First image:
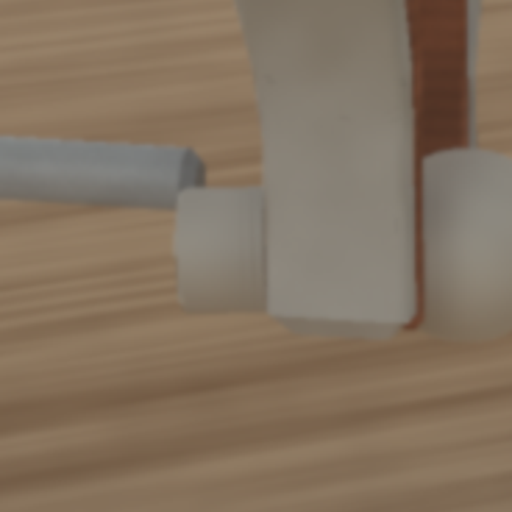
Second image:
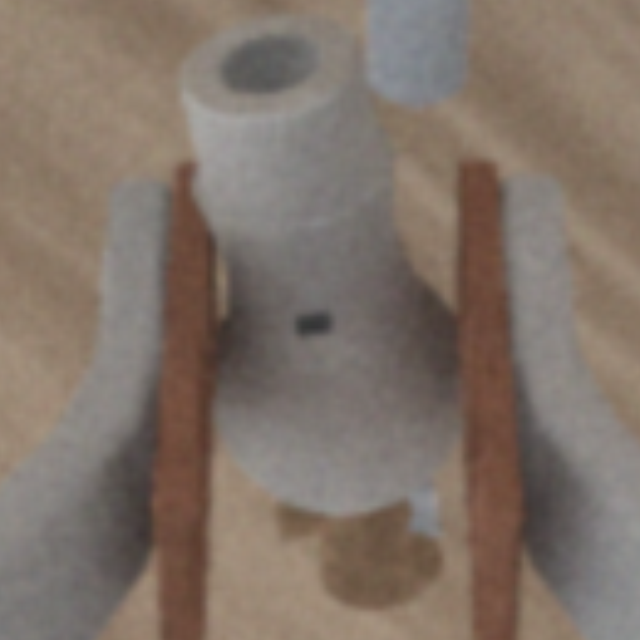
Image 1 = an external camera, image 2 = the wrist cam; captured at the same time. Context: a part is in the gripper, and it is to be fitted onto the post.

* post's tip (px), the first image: [200, 180]
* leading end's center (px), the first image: [183, 251]
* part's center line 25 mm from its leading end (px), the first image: [457, 245]
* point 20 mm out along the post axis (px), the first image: [409, 193]
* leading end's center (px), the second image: [270, 63]
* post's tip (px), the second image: [417, 90]
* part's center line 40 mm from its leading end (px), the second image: [374, 533]
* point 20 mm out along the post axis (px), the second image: [414, 338]
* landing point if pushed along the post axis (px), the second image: [269, 50]
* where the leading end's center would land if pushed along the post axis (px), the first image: [173, 250]
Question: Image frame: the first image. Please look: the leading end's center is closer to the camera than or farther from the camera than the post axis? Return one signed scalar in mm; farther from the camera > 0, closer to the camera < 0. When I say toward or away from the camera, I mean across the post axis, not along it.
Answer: -7.3
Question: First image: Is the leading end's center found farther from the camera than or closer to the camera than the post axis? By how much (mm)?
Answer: closer, 7.3 mm
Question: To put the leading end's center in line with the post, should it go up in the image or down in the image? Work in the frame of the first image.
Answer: up
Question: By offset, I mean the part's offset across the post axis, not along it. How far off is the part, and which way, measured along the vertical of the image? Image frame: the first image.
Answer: 6.6 mm toward the bottom
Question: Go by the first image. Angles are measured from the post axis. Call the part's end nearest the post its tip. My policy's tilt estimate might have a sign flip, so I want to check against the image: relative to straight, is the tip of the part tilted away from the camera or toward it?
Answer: The tip is tilted toward the camera.
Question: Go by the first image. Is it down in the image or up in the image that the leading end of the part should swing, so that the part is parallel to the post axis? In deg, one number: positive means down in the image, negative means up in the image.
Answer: -5
